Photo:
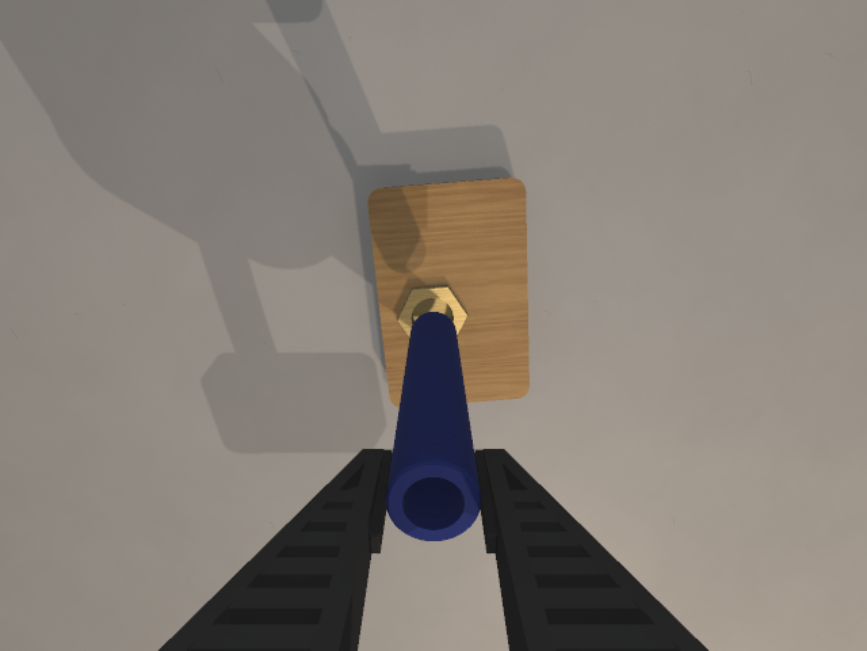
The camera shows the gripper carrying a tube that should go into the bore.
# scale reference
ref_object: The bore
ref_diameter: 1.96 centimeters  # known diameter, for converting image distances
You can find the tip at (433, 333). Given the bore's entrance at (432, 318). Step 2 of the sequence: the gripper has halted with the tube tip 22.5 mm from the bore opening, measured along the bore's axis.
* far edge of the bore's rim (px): (433, 338)
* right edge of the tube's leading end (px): (456, 332)
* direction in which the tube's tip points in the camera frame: [0.00, -0.30, 0.96]
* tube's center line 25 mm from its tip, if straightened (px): (434, 354)
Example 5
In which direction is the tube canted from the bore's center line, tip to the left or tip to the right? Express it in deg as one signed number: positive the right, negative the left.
1
